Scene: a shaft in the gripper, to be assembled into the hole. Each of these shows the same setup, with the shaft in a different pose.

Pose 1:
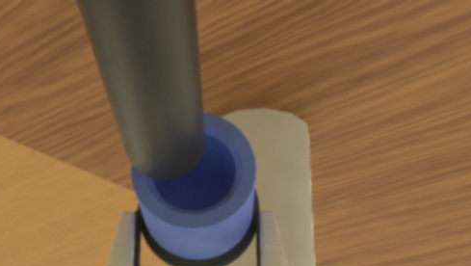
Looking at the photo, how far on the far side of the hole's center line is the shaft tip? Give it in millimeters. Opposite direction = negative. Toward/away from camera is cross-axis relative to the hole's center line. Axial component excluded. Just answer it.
5
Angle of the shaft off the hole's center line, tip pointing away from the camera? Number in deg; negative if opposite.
0
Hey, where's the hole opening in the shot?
(193, 168)
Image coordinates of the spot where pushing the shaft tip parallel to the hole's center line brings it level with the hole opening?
(166, 149)
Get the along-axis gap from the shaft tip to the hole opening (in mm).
4

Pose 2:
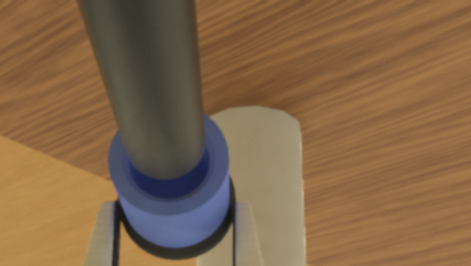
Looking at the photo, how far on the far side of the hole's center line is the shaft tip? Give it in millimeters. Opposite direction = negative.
0
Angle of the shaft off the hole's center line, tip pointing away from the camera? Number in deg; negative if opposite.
0
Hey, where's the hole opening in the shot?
(168, 158)
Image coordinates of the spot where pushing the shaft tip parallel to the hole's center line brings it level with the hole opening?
(168, 158)
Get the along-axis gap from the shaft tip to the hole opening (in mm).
8
